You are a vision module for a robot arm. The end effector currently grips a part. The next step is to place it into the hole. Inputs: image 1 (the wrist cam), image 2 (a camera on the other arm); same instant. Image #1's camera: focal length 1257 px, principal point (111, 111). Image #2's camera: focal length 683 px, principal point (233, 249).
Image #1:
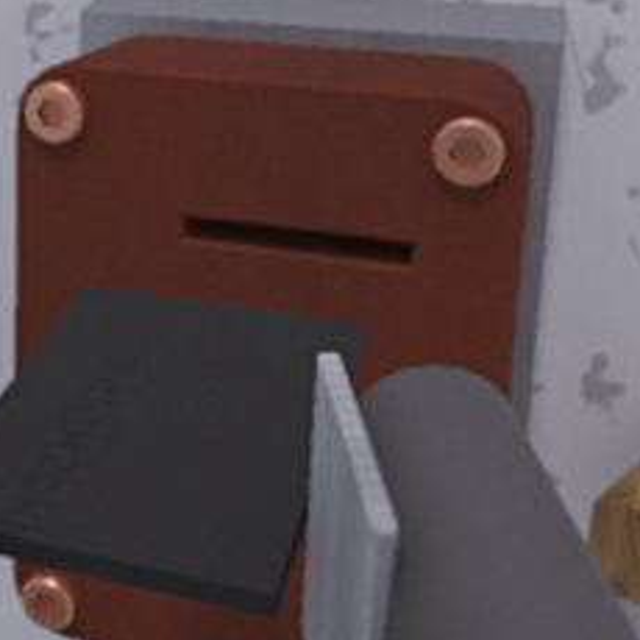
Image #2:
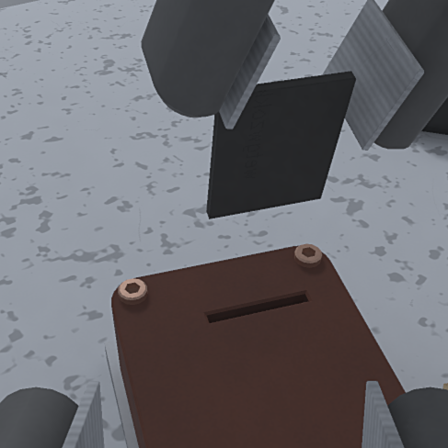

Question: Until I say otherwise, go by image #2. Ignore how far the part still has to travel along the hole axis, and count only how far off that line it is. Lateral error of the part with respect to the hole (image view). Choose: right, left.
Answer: Left
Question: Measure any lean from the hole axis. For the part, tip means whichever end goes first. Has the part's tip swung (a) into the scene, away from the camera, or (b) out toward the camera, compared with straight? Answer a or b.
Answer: a
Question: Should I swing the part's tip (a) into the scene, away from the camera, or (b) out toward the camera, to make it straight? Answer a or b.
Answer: b
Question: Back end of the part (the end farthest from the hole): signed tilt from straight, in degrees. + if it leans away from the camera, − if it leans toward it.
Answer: -9°
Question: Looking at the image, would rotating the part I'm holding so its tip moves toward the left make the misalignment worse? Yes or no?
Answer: Yes
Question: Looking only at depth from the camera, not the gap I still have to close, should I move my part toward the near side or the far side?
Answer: Toward the near side.
